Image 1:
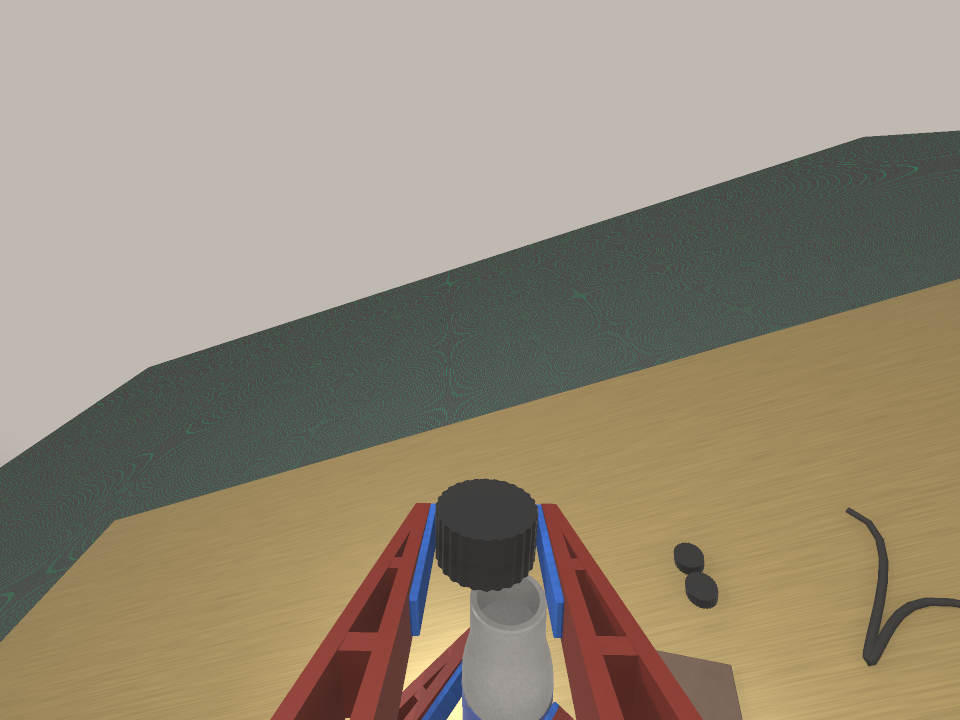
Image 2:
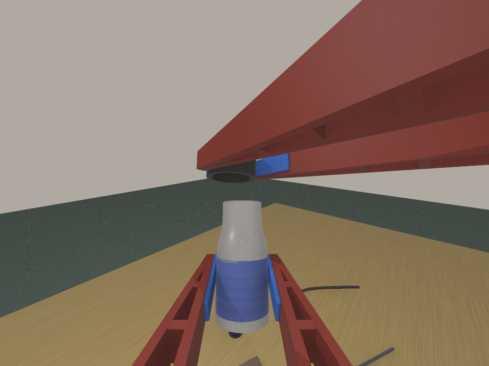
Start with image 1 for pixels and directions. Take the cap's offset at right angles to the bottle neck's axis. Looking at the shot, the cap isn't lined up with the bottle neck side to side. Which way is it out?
Left

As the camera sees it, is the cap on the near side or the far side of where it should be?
the far side

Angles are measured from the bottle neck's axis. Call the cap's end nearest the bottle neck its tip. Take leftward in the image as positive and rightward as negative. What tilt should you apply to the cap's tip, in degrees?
-2°

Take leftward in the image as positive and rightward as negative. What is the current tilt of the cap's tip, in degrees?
2°
